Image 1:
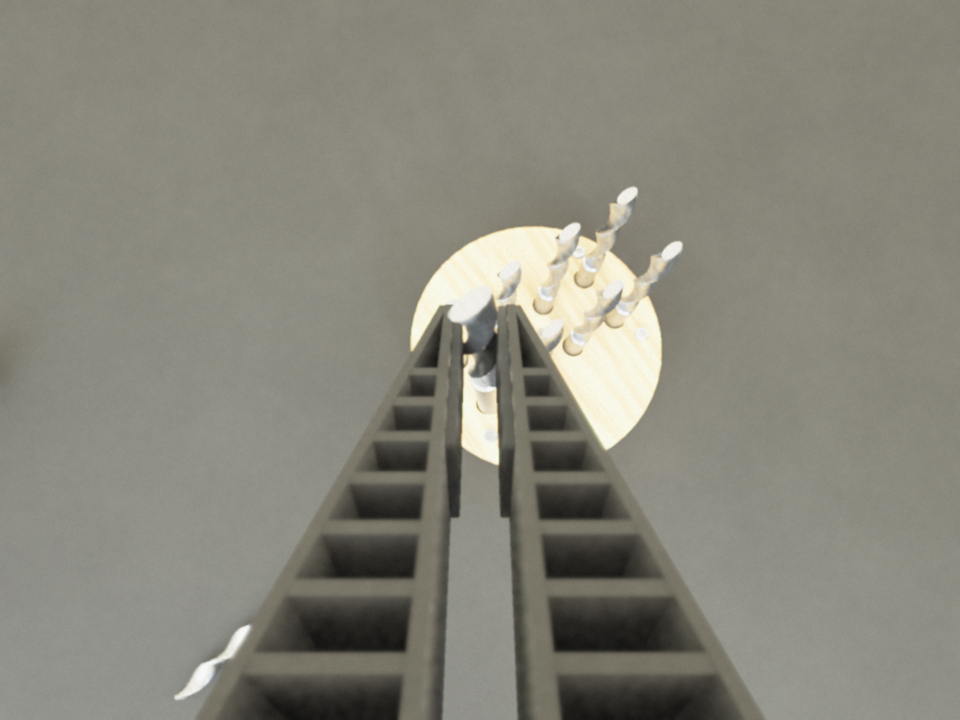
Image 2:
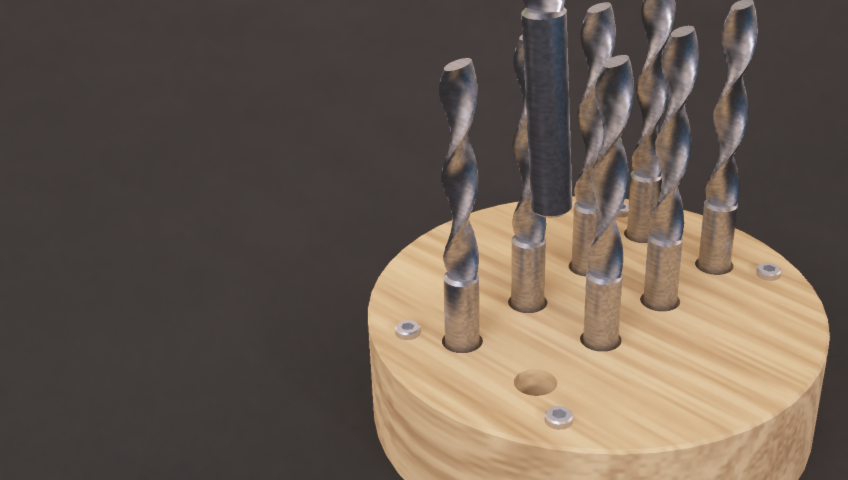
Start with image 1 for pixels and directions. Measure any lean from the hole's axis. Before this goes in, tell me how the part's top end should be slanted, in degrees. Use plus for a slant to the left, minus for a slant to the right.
-3°

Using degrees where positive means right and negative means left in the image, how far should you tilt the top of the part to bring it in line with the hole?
3°

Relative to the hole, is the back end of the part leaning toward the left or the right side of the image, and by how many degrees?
Toward the left side, 3 degrees

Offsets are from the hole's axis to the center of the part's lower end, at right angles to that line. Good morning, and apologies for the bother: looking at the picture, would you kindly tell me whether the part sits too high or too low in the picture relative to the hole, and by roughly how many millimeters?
Too low, by 5.9 mm

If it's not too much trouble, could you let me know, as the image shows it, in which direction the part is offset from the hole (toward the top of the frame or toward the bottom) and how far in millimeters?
Toward the bottom of the frame, 5.9 mm

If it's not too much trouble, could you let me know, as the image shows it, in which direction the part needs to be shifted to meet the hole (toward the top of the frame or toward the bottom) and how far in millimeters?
Toward the top of the frame, 5.9 mm
